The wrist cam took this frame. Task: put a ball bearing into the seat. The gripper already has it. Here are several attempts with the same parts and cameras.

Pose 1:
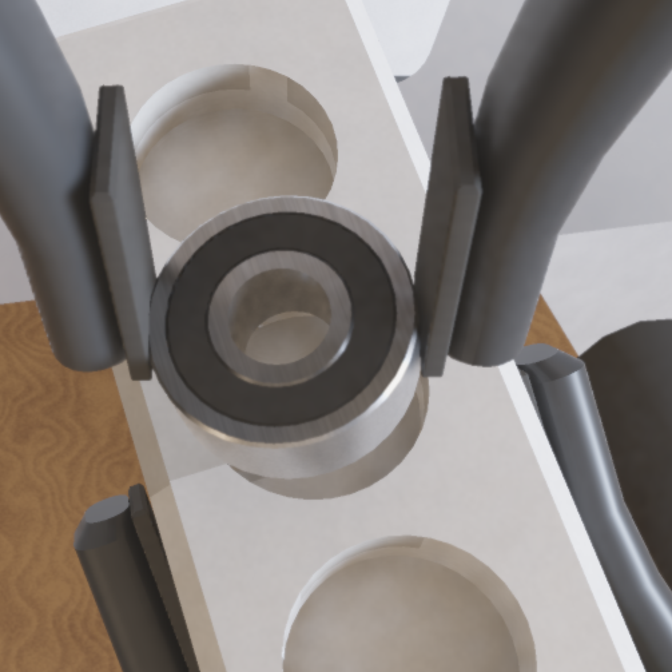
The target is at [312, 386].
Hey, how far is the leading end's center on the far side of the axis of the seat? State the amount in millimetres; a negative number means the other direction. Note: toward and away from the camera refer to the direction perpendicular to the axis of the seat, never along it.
-1.9
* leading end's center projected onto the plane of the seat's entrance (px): [292, 404]

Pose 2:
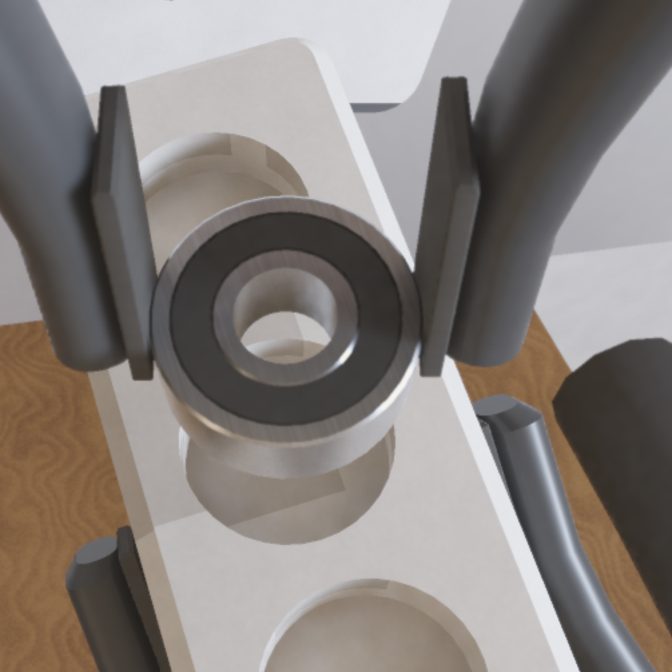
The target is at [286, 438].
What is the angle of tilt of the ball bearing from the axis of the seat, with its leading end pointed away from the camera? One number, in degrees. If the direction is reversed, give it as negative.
0
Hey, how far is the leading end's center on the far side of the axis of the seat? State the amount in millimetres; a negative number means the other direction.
0.0
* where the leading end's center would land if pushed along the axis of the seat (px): [286, 438]

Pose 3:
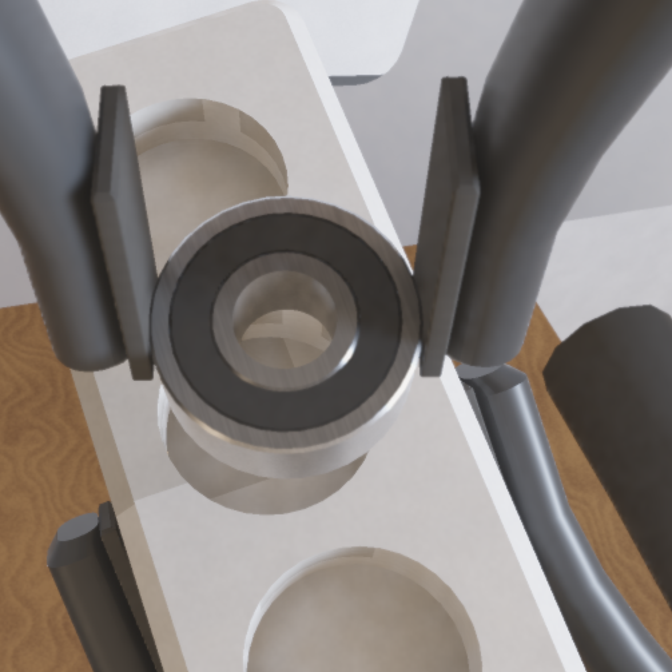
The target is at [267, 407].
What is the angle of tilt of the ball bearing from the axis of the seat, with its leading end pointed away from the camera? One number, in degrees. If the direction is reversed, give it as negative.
2
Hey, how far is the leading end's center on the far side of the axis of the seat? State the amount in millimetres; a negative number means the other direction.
-1.8
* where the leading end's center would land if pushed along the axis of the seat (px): [287, 423]

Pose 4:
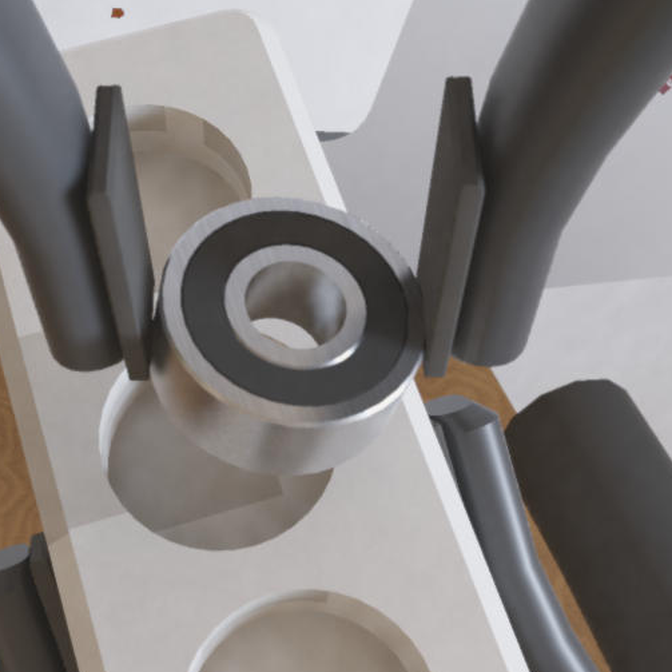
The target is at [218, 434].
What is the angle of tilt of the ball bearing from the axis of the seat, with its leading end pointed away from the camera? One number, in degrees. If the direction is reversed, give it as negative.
-7
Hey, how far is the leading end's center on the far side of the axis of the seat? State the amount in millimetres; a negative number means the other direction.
2.9
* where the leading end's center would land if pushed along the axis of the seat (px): [271, 407]

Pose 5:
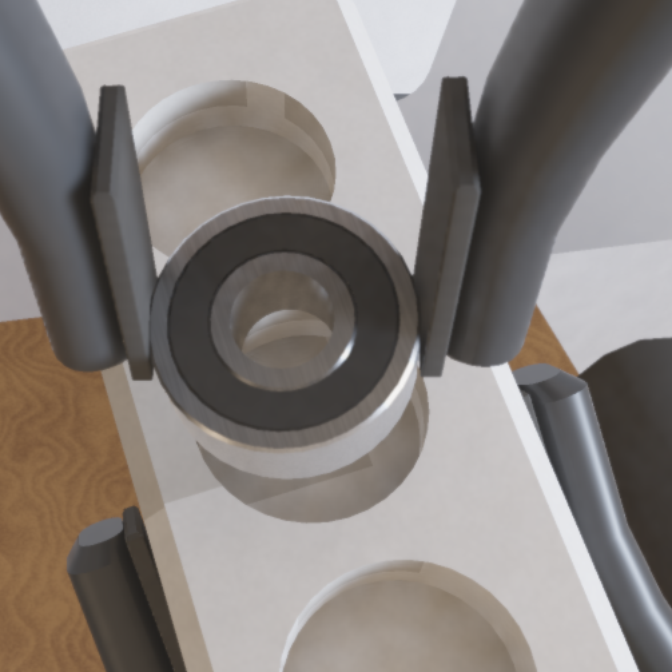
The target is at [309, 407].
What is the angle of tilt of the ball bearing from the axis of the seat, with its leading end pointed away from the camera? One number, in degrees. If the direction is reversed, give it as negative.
3
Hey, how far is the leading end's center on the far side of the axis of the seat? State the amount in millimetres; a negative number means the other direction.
0.7
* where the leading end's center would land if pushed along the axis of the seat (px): [289, 400]

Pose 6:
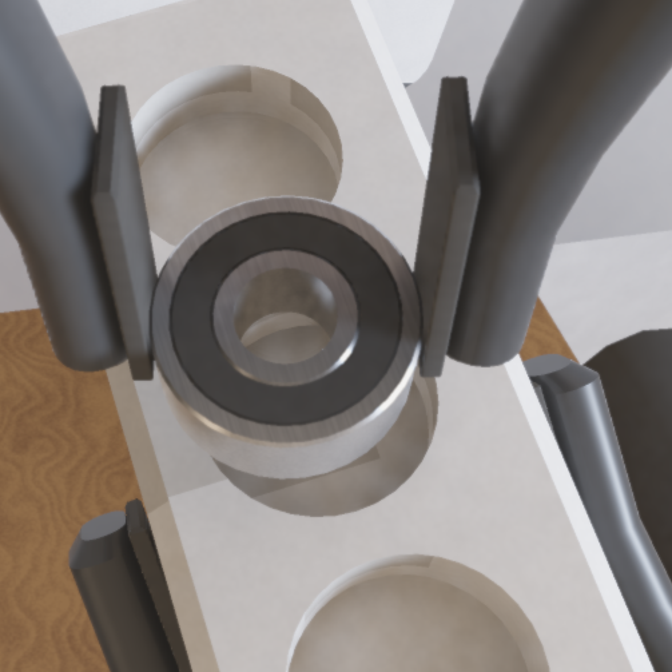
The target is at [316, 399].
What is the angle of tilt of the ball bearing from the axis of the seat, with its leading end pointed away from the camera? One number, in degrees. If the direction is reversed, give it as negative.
0
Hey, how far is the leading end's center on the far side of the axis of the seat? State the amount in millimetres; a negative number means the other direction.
0.7
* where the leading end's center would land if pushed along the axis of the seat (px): [286, 391]

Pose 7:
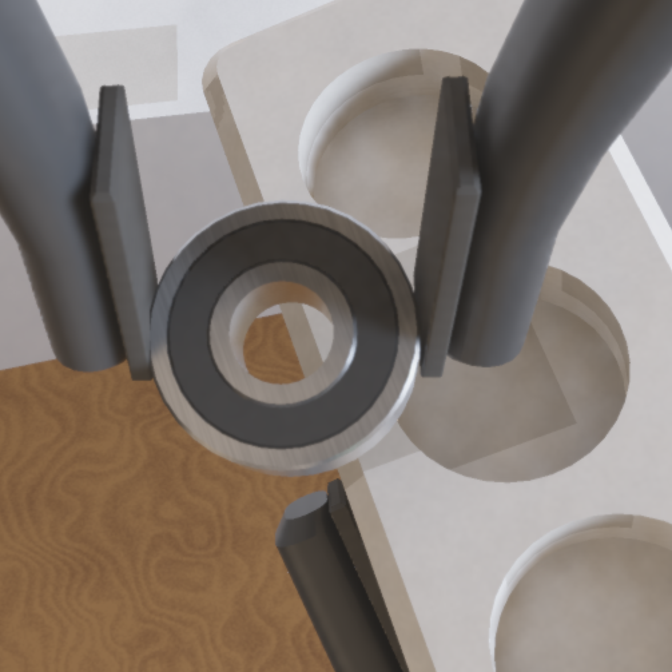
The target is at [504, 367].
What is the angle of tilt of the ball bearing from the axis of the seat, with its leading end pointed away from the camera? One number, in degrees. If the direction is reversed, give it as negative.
14
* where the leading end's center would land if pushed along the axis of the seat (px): [318, 401]

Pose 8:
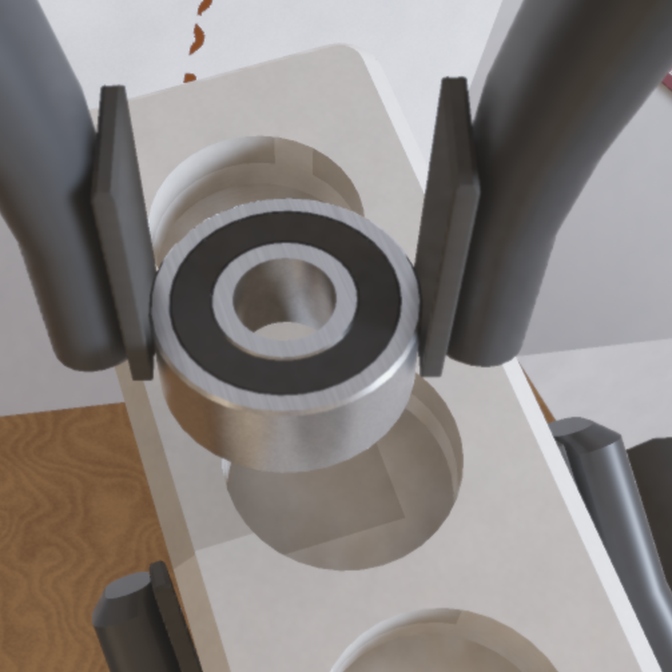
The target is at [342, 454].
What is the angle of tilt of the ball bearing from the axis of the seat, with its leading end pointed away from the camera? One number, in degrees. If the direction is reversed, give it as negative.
-8
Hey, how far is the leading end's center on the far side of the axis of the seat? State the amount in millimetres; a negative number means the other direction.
3.3
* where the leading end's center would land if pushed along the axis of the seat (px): [287, 420]
